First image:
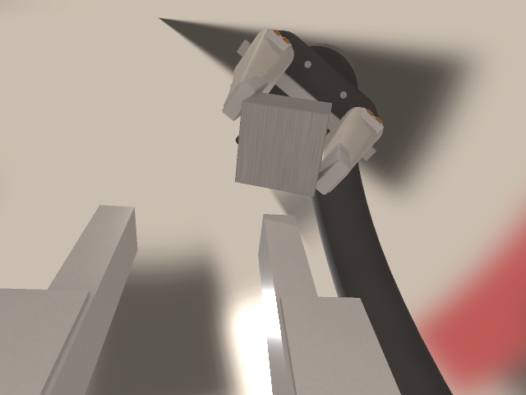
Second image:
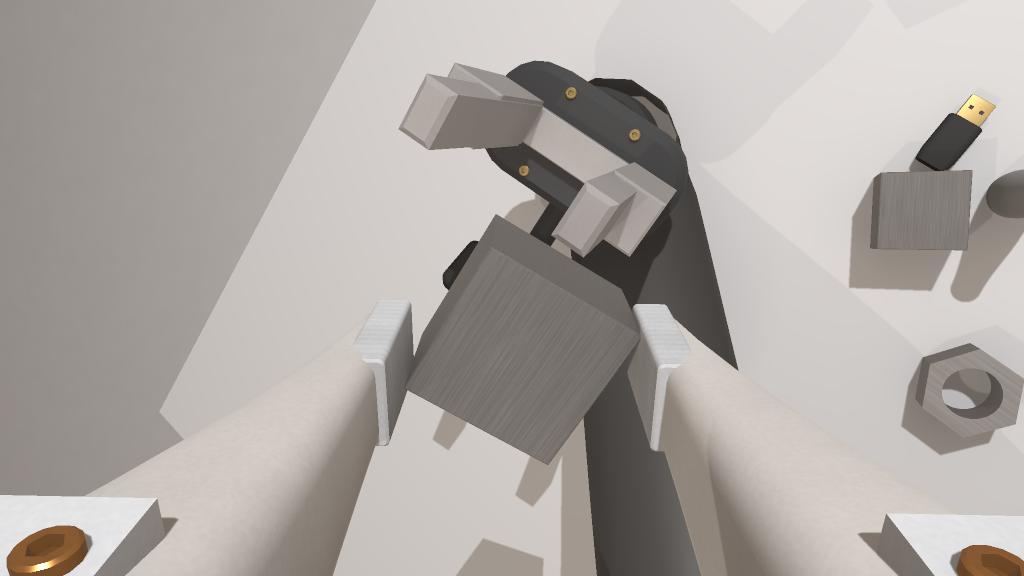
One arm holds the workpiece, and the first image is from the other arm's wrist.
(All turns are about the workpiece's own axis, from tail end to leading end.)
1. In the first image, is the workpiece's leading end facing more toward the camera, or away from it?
toward

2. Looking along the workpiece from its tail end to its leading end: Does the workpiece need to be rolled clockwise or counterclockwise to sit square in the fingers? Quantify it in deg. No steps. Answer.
31° counterclockwise

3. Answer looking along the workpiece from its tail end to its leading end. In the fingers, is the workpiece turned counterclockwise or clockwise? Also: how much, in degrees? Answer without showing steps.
31° clockwise
